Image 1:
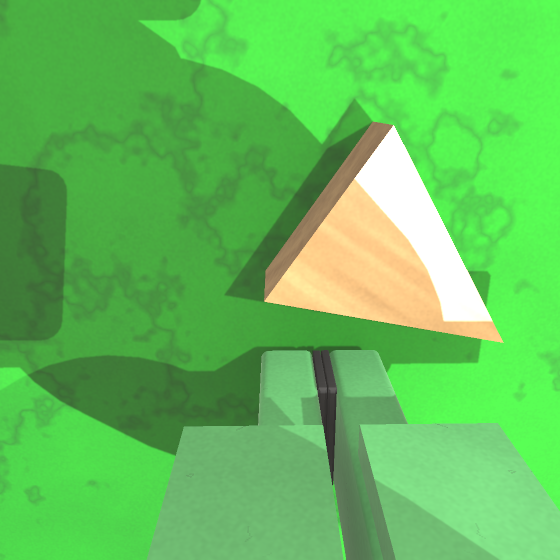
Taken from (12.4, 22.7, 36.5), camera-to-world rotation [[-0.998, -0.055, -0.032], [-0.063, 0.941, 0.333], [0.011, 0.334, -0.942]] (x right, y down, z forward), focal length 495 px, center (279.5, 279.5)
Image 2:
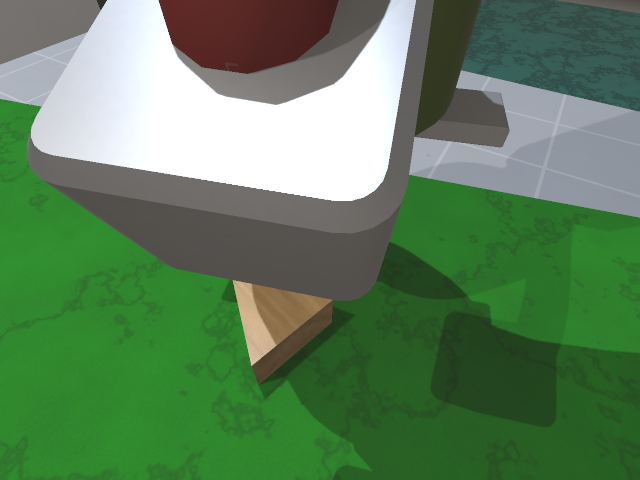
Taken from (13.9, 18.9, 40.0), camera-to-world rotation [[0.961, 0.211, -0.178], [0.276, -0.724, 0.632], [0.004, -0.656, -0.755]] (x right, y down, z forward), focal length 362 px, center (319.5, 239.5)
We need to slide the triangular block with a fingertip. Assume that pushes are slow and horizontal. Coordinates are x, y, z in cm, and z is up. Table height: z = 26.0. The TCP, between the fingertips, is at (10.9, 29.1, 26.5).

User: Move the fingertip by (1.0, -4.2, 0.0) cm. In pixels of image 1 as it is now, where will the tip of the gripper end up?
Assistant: (289, 216)

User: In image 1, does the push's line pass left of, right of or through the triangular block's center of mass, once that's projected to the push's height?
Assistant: Left of it

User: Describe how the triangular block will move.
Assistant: It slides, and turns clockwise by about 40° (seen from above).
